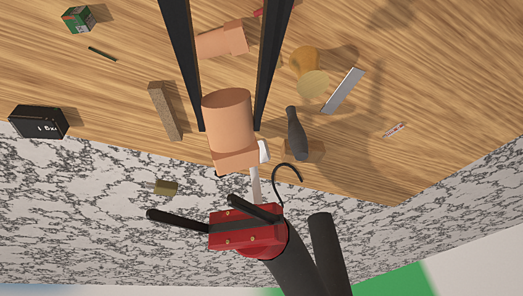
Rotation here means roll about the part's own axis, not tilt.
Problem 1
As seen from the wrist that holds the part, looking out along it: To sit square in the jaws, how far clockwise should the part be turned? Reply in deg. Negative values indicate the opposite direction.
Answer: 12
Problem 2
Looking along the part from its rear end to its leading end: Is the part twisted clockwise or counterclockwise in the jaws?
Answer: Counterclockwise
